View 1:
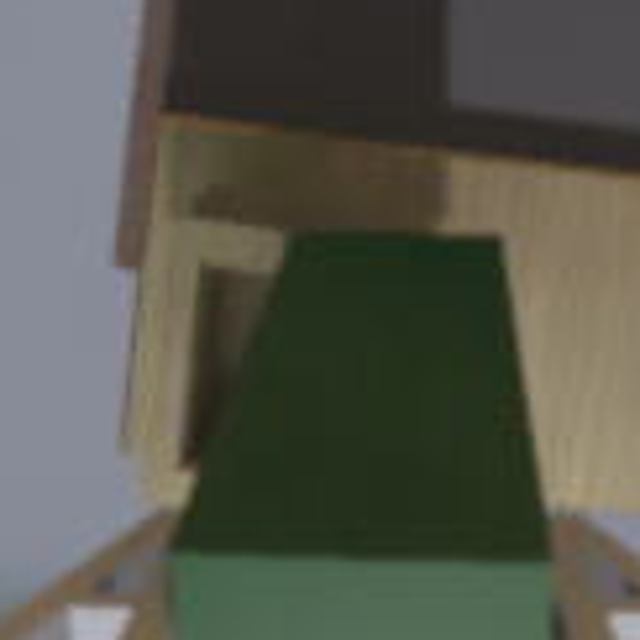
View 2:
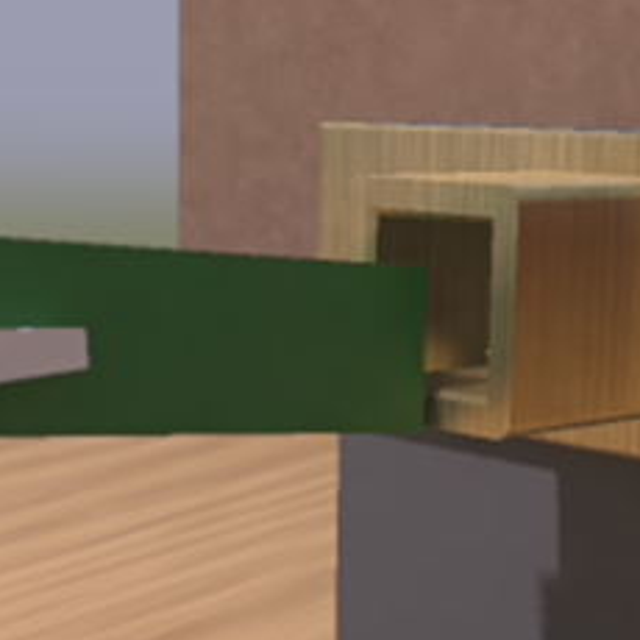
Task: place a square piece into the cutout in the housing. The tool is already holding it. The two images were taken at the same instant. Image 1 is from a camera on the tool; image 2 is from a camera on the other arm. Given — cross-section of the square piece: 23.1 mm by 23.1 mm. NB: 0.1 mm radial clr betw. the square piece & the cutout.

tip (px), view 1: [395, 331]
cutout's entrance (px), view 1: [297, 381]
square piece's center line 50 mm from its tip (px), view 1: [379, 501]
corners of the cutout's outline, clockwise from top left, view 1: [207, 267], [413, 294], [386, 491], [184, 464]
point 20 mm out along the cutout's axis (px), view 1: [288, 424]
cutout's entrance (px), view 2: [425, 304]
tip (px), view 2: [366, 350]
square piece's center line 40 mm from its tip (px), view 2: [144, 344]
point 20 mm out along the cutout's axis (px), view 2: [316, 313]
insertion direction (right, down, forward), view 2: [0.76, -0.16, 0.63]
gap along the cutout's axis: 1.6 mm
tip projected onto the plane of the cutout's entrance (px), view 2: [375, 350]
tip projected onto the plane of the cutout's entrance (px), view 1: [395, 328]
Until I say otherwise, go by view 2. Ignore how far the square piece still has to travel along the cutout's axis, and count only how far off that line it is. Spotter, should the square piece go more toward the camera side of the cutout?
Yes
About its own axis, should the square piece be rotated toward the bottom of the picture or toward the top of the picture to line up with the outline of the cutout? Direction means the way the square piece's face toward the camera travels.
down
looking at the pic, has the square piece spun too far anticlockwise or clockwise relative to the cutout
anticlockwise
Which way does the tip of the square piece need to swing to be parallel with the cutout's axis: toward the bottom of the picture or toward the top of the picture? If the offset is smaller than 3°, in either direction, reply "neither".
up
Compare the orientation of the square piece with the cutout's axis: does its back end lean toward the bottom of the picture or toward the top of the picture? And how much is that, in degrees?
up, 5.2°
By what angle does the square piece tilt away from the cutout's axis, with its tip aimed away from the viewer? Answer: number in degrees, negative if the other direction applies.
+2.4
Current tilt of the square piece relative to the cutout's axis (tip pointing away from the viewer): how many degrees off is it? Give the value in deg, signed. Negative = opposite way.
+2.4
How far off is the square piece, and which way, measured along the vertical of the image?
5.8 mm toward the bottom
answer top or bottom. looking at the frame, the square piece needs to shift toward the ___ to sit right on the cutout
top
